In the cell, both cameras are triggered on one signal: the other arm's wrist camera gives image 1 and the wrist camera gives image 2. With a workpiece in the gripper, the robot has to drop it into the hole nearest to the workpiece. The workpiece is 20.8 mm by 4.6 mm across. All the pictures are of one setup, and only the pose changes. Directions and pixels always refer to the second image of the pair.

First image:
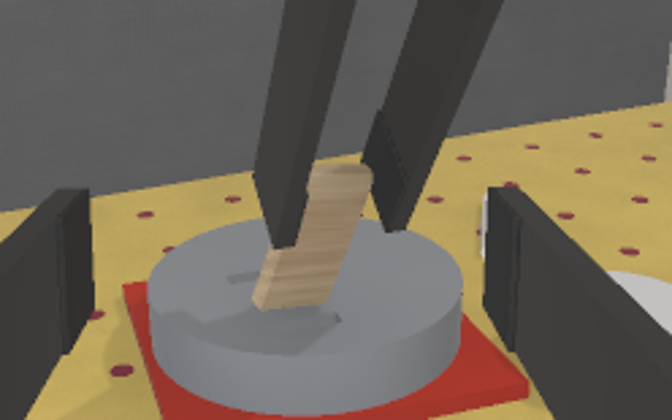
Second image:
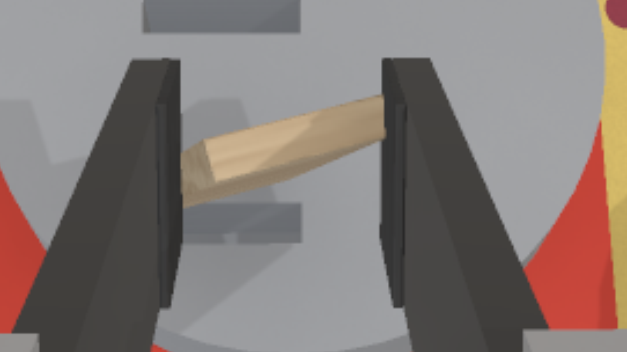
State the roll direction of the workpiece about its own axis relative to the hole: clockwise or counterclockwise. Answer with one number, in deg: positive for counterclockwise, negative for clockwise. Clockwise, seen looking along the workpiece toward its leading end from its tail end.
18
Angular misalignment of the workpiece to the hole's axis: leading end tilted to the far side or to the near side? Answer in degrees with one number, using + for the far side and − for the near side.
12
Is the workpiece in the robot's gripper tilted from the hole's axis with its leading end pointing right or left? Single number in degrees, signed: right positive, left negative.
-15
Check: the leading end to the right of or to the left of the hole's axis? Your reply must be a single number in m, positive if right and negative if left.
0.000
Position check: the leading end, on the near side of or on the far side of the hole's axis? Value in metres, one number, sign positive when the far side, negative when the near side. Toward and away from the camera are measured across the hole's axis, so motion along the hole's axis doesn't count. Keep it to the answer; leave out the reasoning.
0.004
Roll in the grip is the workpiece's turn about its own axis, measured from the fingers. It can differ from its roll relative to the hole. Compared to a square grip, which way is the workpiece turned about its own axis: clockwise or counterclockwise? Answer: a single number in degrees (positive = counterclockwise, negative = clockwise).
16
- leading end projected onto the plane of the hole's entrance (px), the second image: (212, 191)
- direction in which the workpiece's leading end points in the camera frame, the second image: [-0.32, 0.20, 0.93]

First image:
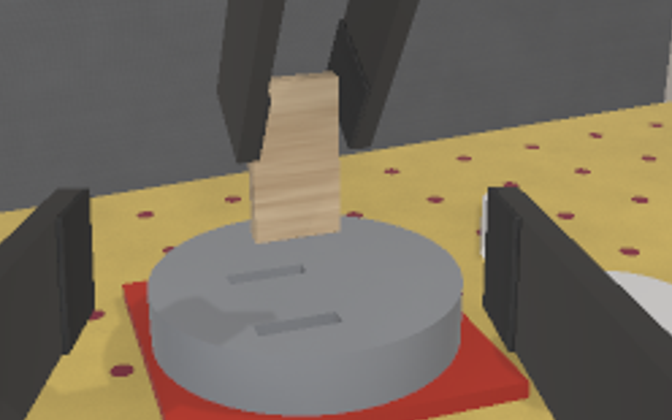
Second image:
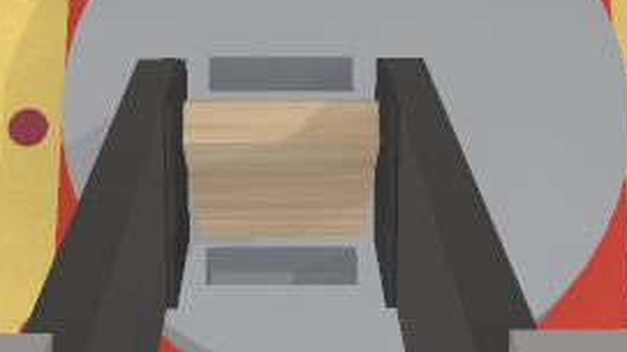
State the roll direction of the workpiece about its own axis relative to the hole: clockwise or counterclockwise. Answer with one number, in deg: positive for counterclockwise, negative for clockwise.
0
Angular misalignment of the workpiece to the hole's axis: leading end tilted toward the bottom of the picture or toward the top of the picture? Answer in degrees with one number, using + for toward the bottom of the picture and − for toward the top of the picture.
0
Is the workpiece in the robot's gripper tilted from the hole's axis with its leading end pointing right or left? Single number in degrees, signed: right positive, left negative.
0
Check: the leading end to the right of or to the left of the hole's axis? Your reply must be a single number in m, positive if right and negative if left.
0.000
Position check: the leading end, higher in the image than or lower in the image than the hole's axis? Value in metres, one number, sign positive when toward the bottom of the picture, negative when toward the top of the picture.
0.000
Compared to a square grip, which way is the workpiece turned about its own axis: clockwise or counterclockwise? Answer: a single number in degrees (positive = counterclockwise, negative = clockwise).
0
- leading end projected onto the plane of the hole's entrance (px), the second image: (281, 265)
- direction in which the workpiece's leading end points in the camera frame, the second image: [-0.03, 0.36, 0.93]
